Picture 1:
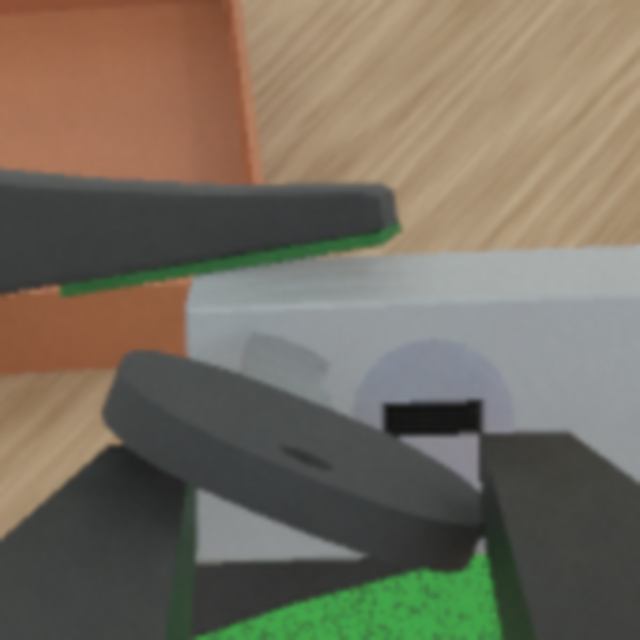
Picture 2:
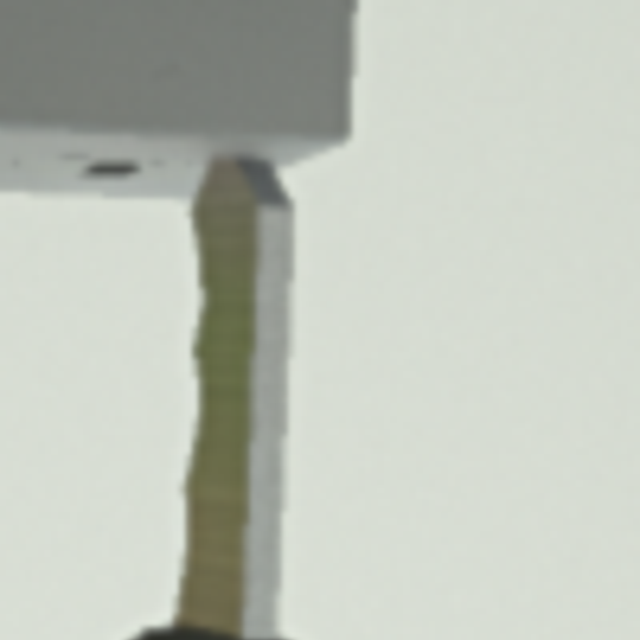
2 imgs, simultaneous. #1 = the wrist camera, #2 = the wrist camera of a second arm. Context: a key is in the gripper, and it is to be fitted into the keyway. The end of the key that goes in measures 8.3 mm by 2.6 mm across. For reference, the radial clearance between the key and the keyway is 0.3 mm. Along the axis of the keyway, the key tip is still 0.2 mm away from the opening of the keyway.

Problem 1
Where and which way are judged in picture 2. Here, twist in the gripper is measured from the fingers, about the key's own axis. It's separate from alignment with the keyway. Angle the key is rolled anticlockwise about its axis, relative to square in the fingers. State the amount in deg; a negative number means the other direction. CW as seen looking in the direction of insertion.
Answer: -24
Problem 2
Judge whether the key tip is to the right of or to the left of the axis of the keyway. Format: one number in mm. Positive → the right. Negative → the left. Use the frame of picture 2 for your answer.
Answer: 8
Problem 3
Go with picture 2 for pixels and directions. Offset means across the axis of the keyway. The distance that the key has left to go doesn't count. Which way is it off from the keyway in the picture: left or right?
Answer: Right
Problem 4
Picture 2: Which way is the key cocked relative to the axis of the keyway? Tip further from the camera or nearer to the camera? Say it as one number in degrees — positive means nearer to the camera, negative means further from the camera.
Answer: 0
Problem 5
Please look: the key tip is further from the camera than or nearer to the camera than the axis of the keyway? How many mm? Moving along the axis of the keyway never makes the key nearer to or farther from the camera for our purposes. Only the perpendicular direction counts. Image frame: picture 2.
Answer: Nearer, 11 mm
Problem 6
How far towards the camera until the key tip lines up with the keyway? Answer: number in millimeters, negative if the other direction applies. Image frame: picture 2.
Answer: -11
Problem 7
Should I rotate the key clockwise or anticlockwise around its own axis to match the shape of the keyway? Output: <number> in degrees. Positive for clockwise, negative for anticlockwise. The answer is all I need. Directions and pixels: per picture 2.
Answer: -24
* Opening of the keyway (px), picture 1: x=432, y=418
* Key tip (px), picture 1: x=289, y=356
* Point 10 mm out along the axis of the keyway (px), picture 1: x=440, y=442
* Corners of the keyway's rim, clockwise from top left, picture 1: x=381, y=402, x=482, y=399, x=483, y=434, x=382, y=438
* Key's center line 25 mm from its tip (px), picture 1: x=292, y=410
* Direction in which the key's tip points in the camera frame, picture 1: [0.08, -0.19, 0.98]
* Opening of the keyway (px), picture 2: x=112, y=169
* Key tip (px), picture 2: x=239, y=158
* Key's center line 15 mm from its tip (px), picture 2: x=230, y=411
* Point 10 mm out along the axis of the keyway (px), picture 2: x=107, y=325
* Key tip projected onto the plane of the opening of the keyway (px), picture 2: x=239, y=156
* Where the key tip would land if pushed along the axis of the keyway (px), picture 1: x=289, y=356
